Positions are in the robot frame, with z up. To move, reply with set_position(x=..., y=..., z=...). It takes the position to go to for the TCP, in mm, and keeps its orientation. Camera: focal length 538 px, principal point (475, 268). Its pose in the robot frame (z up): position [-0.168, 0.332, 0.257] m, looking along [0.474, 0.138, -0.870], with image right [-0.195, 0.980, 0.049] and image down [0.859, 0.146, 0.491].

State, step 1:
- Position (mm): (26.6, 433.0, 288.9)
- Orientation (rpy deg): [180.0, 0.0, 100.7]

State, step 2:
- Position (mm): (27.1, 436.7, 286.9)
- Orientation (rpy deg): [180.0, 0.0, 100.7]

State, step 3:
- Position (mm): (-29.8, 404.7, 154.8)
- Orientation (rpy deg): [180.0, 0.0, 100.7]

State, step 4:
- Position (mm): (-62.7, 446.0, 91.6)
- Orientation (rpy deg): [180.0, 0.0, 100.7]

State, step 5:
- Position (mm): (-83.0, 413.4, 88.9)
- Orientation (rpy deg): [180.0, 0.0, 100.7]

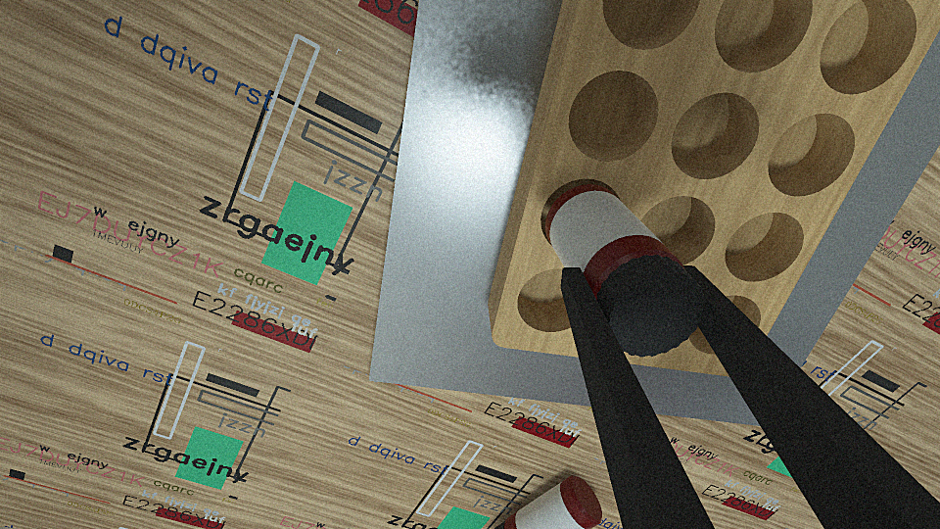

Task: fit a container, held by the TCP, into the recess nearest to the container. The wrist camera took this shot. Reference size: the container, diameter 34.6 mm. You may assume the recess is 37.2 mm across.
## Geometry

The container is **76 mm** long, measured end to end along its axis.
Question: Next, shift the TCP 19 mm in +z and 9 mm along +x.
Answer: set_position(x=-74.0, y=413.4, z=107.9)
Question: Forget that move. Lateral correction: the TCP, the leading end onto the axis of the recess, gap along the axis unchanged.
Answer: set_position(x=-82.0, y=414.5, z=88.9)
